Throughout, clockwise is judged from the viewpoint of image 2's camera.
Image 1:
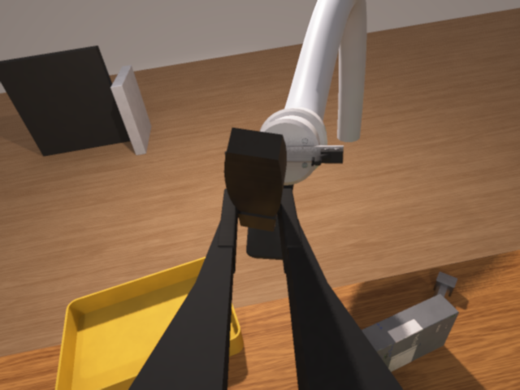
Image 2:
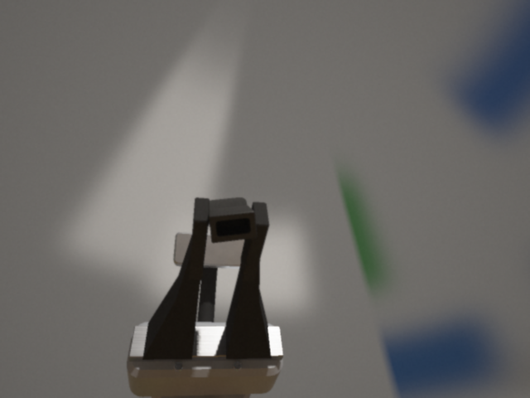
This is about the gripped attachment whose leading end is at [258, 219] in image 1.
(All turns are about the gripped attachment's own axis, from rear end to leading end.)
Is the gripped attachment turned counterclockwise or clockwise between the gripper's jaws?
Counterclockwise
